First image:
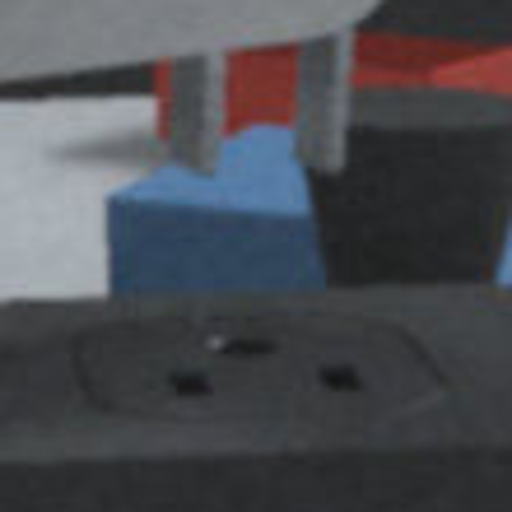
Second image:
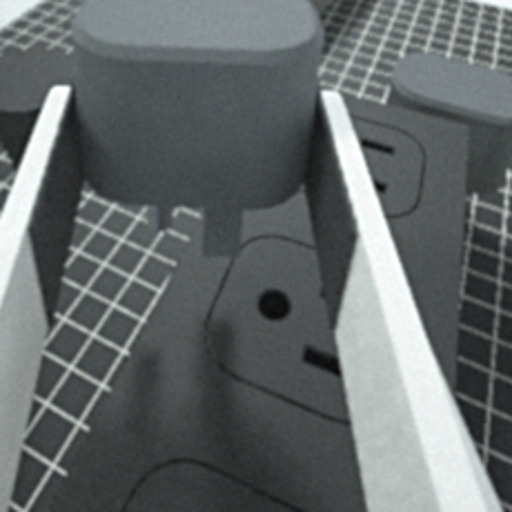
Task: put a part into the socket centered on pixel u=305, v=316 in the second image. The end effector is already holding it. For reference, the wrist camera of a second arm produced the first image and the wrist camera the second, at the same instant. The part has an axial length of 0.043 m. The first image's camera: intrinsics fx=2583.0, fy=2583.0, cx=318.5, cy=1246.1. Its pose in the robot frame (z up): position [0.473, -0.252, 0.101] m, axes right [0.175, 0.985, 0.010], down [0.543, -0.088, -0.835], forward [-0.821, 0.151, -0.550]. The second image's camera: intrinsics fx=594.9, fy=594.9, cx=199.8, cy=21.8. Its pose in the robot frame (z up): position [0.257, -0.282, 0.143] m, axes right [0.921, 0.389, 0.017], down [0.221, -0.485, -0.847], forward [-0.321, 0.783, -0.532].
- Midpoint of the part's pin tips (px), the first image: (226, 158)
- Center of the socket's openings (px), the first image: (254, 364)
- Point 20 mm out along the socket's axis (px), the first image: (253, 109)
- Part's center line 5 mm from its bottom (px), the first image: (229, 98)
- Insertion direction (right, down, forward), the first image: [-0.01, 0.84, 0.55]
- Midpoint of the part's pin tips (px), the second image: (192, 225)
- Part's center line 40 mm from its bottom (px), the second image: (197, 29)
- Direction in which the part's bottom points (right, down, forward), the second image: [-0.03, 0.88, 0.47]
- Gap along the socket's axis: 12.1 mm
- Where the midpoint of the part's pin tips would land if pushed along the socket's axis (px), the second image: (191, 267)
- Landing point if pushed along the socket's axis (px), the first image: (227, 299)

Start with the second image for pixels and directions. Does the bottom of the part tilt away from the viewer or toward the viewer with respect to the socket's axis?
Toward

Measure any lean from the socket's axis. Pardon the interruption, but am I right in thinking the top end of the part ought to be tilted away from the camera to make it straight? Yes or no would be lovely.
No

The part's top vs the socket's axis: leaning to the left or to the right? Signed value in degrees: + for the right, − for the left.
0

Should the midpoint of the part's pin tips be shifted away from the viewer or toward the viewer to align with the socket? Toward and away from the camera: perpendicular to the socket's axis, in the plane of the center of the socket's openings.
Toward

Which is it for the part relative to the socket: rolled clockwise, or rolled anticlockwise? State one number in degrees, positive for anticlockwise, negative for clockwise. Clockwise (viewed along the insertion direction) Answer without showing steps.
21

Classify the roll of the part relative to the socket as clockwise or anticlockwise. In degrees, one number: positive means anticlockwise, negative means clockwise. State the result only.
21
